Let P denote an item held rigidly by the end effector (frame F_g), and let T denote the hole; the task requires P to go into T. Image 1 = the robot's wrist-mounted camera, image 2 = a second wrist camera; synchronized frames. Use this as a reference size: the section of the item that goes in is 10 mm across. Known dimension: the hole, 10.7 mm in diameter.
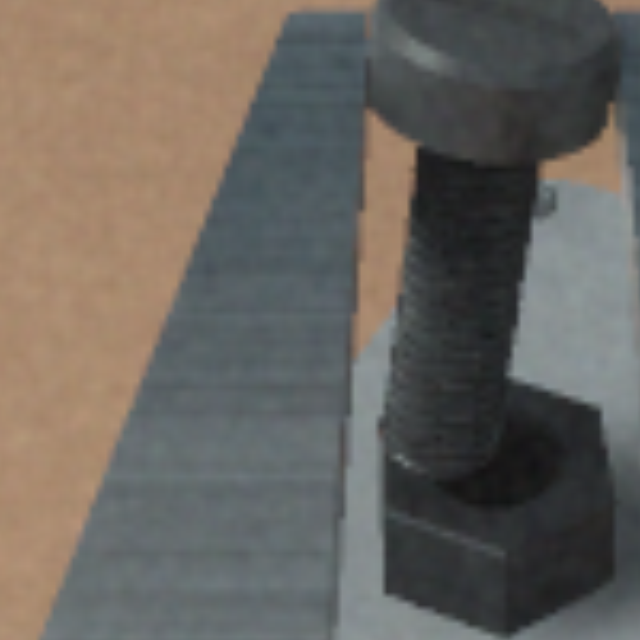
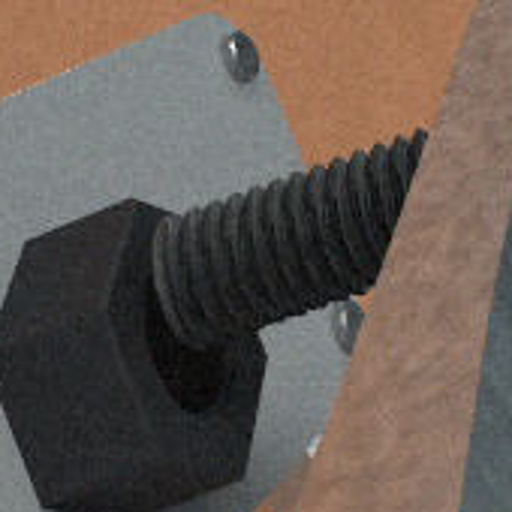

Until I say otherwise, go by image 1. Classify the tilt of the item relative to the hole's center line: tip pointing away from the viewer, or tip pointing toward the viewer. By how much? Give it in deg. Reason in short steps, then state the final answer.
Tip at [439, 441]
30 mm back along its center line: [481, 137]
If it were straight, that would be at [436, 154]
The difference has a component of 20.7 px away from the viewer
At about 7.94 px/mm, that's 20.7 / 7.94 = 2.6 mm
Its rear end leans asin(2.6 / 30) = 5° that way, so its tip points toward the viewer
Final answer: Toward, 5°
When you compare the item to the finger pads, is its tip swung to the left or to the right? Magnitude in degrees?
Left, 7°
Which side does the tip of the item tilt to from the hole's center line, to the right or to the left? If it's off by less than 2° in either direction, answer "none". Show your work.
Tip at [439, 441]
30 mm back along its center line: [481, 137]
If it were straight, that would be at [436, 154]
The difference has a component of 45.6 px to the right
At about 13.02 px/mm, that's 45.6 / 13.02 = 3.5 mm
Its rear end leans asin(3.5 / 30) = 7° that way, so its tip points to the left
Final answer: Left
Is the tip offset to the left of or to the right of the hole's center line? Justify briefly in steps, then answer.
Tip at [439, 441], hole at [494, 456]
Gap along the axis ≈ 1.9 mm
Pushed straight in, it lands at [439, 457]
Its miss has a component of 55.4 px to the left
Scale that way ≈ 11.94 px/mm
Offset = 55.4 / 11.94 = 4.6 mm
Final answer: Left
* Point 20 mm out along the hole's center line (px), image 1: [496, 272]
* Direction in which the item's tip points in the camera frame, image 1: [-0.12, 0.88, 0.45]
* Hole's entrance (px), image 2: [192, 335]
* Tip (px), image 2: [180, 284]
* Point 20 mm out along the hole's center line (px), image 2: [430, 241]
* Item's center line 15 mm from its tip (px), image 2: [373, 217]
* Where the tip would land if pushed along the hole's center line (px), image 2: [157, 293]
